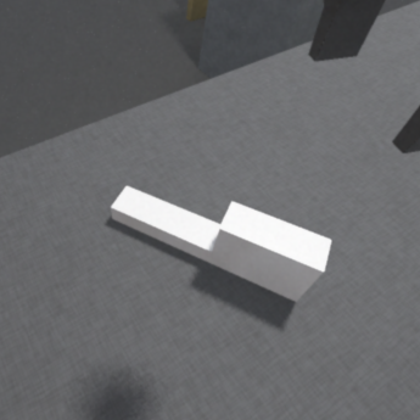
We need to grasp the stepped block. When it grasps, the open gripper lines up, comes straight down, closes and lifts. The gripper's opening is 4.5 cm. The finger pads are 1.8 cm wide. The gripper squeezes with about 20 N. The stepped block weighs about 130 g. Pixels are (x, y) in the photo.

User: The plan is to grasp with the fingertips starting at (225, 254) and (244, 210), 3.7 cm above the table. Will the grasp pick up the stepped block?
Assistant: Yes.
